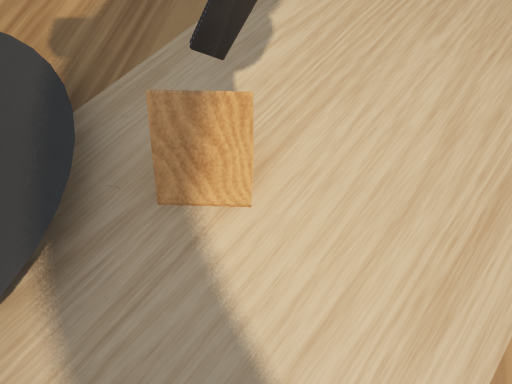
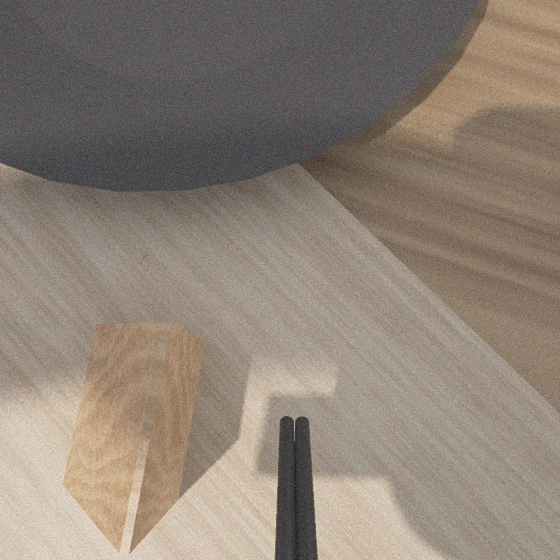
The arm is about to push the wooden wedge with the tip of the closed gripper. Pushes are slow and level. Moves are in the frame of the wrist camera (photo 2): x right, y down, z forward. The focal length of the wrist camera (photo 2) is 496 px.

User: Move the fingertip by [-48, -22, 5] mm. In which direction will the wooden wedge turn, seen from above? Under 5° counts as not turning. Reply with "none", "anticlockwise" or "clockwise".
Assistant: anticlockwise

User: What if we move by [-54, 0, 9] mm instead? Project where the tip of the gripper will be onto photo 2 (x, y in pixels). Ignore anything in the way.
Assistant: [74, 438]
